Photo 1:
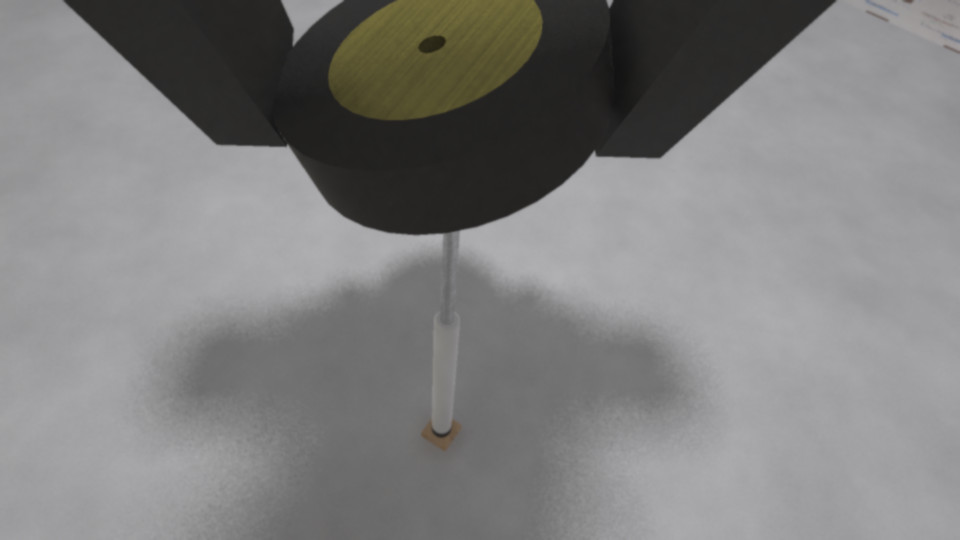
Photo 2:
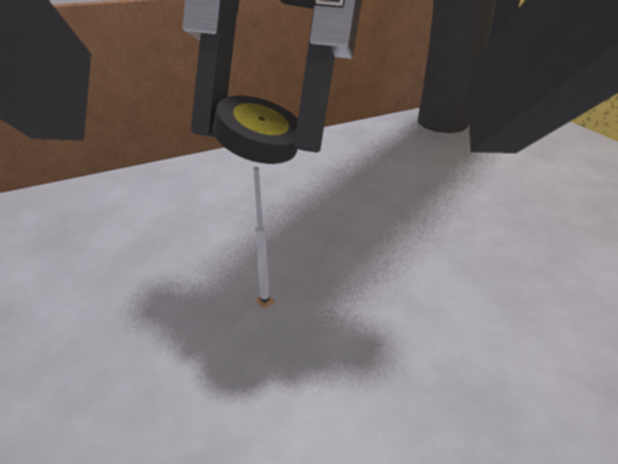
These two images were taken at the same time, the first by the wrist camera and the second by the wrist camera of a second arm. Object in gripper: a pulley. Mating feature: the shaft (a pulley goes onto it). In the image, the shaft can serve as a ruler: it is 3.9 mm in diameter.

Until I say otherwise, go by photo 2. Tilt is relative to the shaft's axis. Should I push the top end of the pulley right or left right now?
Left
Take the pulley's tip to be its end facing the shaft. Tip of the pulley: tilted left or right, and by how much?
Left by 17°
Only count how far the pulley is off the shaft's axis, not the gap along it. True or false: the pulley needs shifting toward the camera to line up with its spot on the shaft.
True
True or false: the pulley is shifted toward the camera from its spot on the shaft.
False
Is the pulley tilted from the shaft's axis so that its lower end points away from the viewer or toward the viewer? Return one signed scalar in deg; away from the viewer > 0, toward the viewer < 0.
6
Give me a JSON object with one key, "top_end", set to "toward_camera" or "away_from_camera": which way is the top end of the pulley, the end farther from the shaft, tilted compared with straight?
{"top_end": "toward_camera"}
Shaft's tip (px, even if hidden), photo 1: (453, 186)
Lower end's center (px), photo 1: (456, 116)
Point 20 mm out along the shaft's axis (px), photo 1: (457, 107)
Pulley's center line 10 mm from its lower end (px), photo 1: (440, 69)
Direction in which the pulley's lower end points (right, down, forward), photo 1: [0.24, 0.57, 0.78]
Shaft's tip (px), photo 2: (256, 168)
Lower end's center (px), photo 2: (256, 138)
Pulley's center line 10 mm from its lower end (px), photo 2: (259, 125)
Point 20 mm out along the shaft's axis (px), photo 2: (254, 140)
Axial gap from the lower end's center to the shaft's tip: 20.2 mm
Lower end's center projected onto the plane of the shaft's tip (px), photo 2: (257, 166)
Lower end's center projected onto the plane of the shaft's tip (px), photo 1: (452, 195)
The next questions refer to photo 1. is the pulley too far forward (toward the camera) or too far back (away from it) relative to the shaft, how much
too far forward, 2.7 mm
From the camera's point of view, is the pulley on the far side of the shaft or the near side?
The near side
